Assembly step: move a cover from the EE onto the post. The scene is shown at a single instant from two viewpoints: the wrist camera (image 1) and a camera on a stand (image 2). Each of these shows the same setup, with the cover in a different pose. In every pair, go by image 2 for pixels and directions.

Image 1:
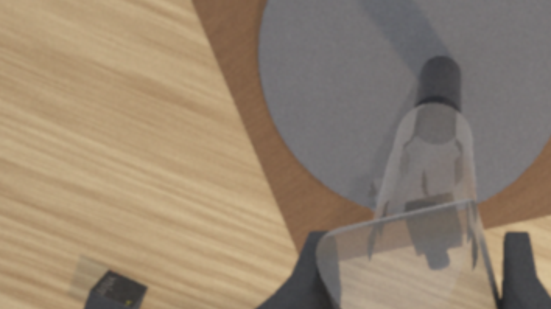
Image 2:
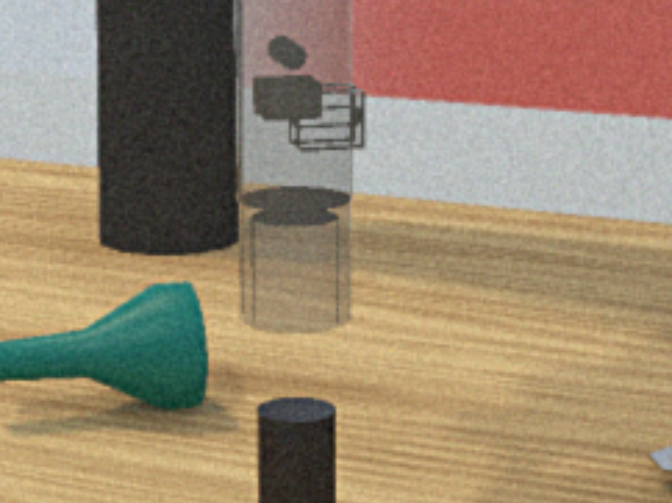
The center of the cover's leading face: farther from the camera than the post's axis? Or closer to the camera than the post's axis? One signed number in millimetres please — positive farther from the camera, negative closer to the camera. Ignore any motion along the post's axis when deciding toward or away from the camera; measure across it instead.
0.0
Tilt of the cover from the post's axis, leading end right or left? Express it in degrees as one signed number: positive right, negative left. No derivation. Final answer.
0
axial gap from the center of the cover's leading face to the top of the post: 19.0 mm

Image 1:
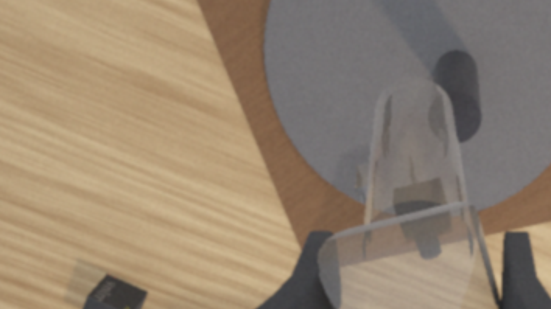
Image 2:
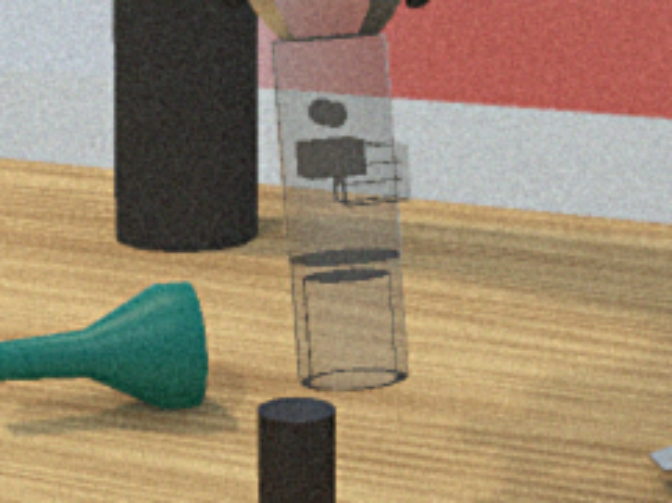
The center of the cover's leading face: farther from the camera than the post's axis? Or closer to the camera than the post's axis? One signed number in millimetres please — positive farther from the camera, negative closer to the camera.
-3.4
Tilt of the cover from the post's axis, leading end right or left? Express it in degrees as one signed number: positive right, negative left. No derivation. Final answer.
4
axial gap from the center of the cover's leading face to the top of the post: 7.4 mm

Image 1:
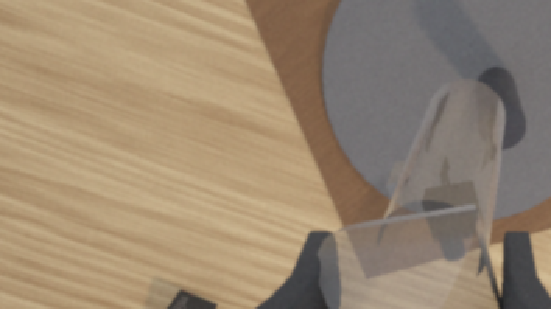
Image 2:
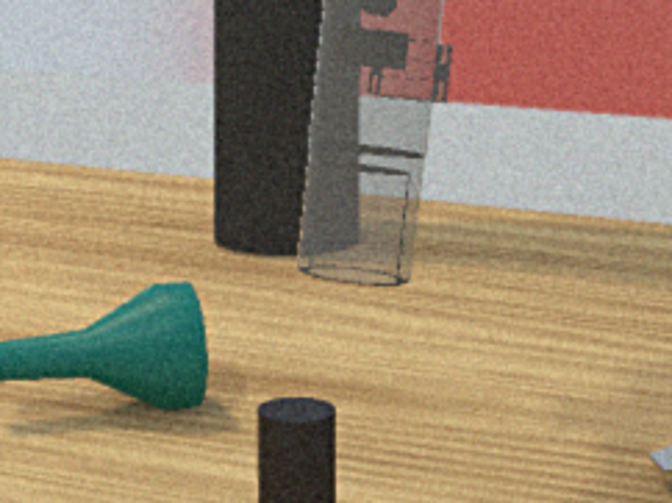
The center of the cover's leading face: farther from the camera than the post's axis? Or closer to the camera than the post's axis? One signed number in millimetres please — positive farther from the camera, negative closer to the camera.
-13.1
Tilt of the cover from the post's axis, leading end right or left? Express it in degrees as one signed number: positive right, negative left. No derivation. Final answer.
-7
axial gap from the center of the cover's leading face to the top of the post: 31.4 mm

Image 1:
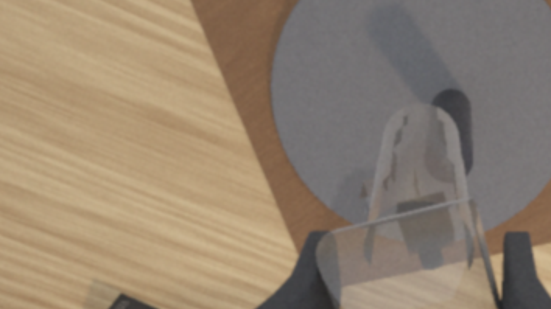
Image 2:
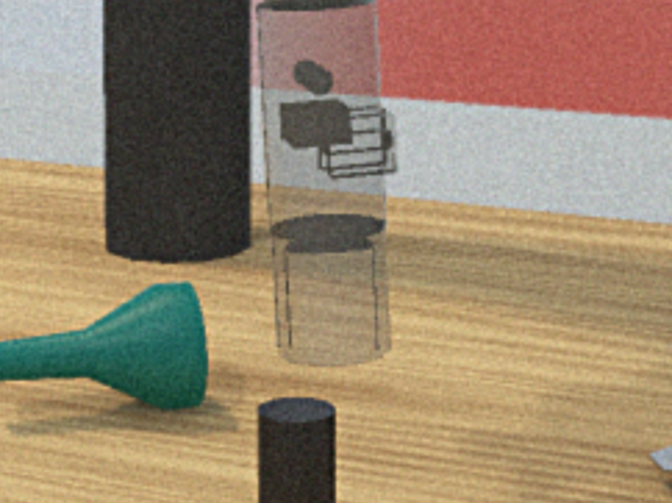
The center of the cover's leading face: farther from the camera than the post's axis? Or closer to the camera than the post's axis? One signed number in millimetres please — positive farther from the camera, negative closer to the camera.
-12.4
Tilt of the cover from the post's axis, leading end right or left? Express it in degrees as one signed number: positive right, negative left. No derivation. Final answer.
3
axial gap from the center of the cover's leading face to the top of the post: 16.1 mm
